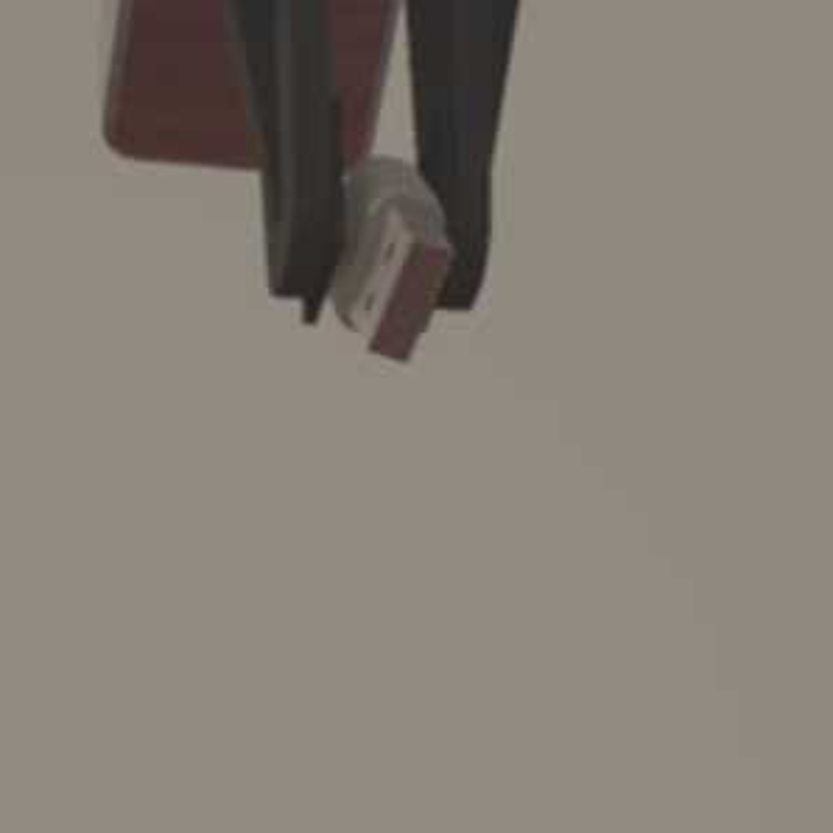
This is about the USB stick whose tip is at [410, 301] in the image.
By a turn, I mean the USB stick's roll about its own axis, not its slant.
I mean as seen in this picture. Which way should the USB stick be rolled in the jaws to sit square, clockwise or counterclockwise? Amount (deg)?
13.7 deg counterclockwise
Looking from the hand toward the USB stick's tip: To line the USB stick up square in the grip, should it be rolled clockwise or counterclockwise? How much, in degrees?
13.7 deg clockwise
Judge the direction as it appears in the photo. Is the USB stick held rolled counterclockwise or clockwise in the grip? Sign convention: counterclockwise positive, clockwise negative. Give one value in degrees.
-13.7
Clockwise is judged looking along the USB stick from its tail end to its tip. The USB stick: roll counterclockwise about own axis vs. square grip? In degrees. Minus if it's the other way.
+13.7
